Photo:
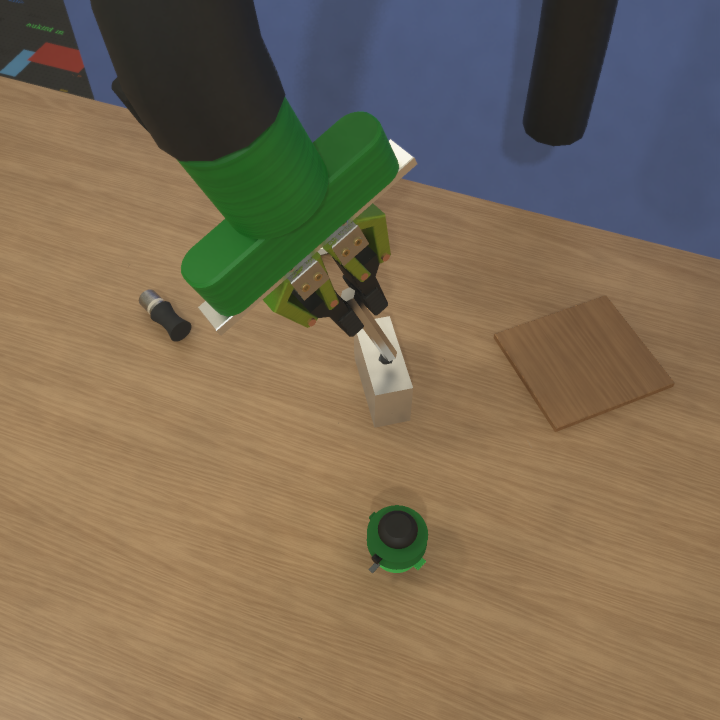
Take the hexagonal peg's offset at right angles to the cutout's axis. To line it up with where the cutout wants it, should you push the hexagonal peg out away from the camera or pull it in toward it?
Push out
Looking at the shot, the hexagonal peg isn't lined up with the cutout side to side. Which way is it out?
Right
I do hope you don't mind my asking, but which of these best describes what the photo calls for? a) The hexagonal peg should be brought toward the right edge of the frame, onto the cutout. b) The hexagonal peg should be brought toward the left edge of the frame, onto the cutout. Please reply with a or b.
b
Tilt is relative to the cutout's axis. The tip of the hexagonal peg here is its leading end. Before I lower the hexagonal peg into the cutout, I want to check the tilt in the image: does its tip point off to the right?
Yes
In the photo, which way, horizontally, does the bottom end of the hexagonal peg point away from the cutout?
Right
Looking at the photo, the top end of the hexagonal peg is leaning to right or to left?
left
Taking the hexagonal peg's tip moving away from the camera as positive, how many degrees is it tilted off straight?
10°
